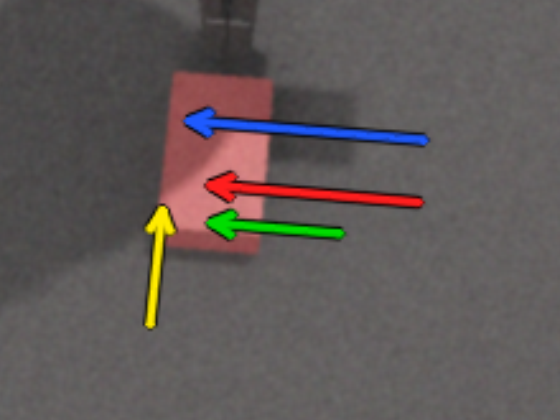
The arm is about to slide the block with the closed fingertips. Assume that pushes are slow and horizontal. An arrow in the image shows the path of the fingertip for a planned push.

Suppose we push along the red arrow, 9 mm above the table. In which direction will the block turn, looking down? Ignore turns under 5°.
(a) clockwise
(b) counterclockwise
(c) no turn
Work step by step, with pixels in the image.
The push goes from [419, 202] to [211, 185].
In the image, it goes mostly left.
The center of mass is at [216, 162].
The push's line passes below the center of mass.
Pushing left, below the center of mass, turns it clockwise.
Answer: a
